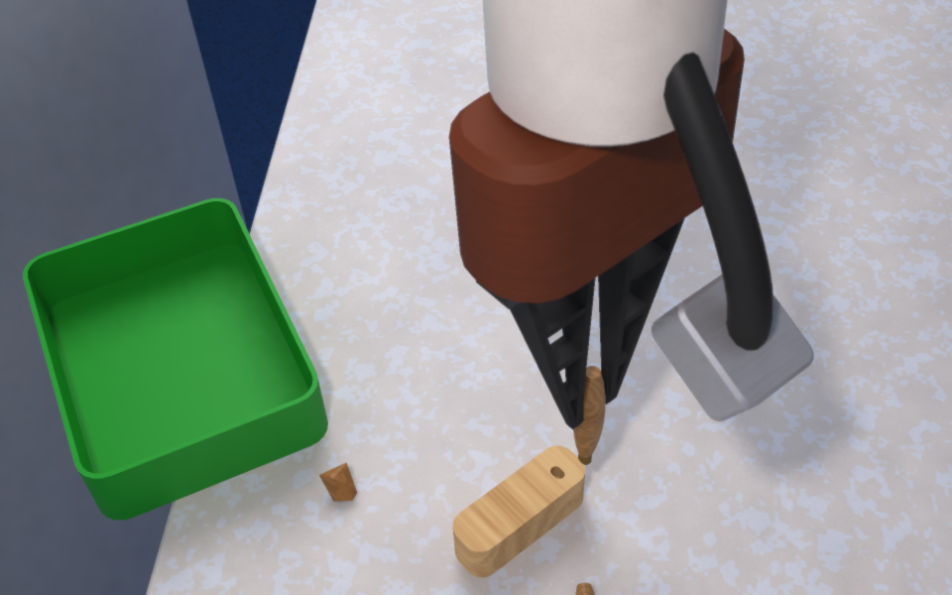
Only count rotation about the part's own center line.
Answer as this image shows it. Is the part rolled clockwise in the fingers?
no
